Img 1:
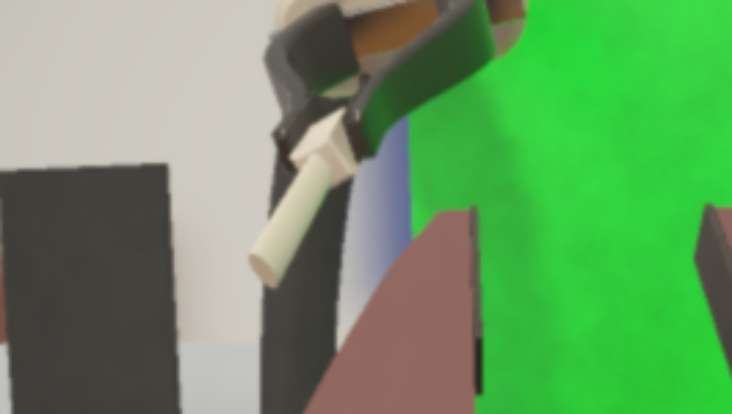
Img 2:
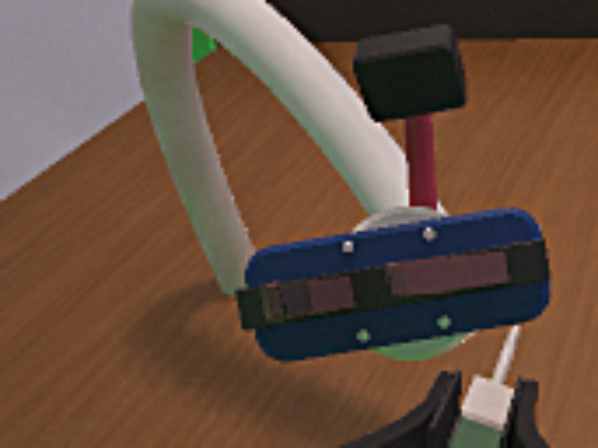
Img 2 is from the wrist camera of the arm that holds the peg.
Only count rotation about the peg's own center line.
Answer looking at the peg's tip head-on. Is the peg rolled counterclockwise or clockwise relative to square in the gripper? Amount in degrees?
16° counterclockwise
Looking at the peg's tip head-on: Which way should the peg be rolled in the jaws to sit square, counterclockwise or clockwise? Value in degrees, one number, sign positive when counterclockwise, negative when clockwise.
-16
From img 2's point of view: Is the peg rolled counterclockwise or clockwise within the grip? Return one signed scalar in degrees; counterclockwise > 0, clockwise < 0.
-16
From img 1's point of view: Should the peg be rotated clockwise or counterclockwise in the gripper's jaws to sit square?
Clockwise
